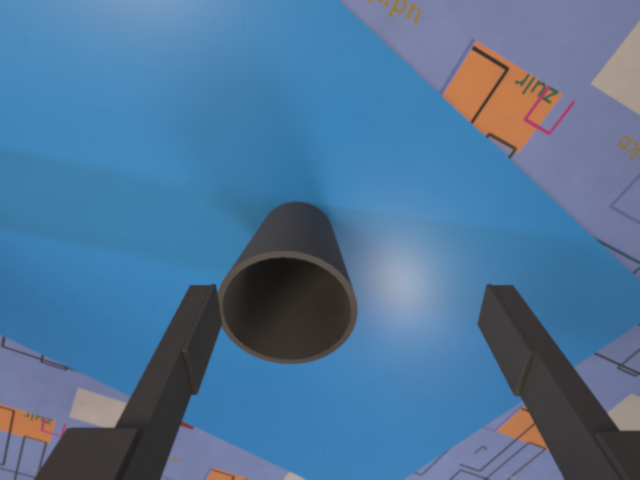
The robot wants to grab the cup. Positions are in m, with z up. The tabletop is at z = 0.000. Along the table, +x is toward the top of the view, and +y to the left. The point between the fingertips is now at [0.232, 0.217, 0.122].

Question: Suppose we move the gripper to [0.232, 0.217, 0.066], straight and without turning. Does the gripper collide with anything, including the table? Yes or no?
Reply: Yes

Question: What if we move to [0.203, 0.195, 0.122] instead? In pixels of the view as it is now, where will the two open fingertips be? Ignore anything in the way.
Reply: [276, 356] and [518, 356]

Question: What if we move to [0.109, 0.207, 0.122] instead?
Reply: [263, 477] and [457, 479]

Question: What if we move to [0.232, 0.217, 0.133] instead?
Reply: [212, 321] and [491, 322]

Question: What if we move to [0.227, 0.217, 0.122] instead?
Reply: [221, 313] and [478, 314]

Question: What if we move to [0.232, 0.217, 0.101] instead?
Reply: [230, 277] and [465, 277]

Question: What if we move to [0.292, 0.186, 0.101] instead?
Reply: [293, 151] and [573, 149]

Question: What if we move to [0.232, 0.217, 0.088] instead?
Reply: [235, 262] and [457, 262]
